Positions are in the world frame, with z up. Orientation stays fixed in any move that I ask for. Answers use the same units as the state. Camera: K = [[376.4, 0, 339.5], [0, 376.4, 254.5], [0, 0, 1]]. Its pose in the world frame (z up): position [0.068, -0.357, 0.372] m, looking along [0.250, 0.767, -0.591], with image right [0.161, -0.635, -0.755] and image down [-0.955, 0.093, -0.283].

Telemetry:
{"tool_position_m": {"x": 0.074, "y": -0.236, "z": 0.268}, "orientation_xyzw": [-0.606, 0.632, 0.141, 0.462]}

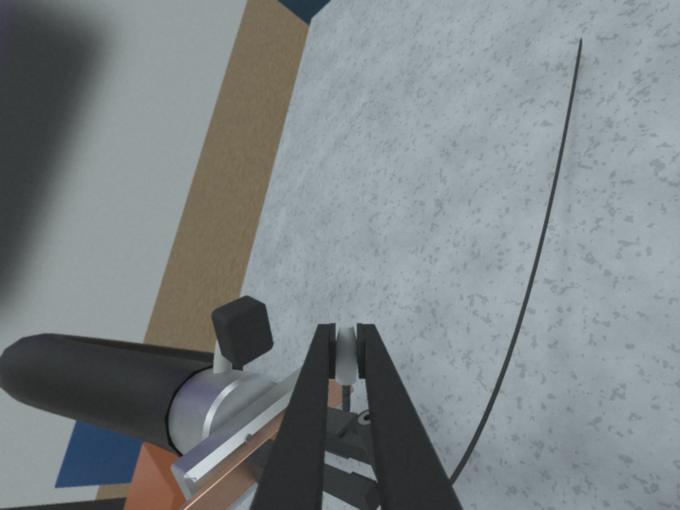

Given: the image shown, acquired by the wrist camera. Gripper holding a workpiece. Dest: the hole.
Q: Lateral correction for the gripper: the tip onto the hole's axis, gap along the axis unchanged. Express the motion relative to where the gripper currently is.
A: {"x": 0.004, "y": -0.005, "z": -0.005}
